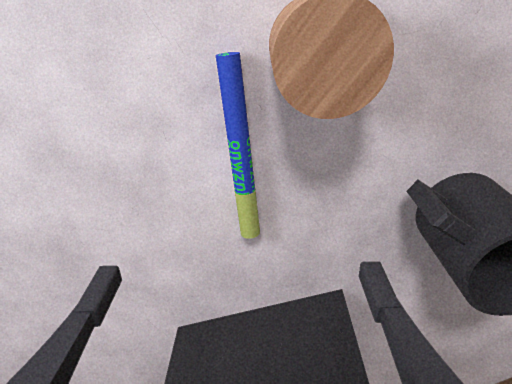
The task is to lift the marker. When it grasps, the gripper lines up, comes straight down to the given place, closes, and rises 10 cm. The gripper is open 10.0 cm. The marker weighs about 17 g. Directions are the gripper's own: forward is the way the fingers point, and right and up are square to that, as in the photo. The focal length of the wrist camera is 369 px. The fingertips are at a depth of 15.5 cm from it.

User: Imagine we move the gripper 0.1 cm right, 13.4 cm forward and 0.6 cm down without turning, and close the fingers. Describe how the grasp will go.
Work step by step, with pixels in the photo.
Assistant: Open fingertips: [182, 161] and [316, 158]
Their height above the table: 0.5 cm
Way in: clear.
The fingers overlap it by 1.1 cm from their tips.
Width at the pads: 1.6 cm
Once gripped, the pads press on it about 5° from head-on.
Weight: about 17 g
Center of mass: [240, 154], 0.5 cm horizontally from the middle of where it's gripped
The pads can hold that.
Answer: It's held firmly, and lifts cleanly.

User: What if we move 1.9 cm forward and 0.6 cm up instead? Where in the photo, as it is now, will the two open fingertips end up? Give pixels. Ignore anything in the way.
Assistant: [132, 234] and [350, 231]
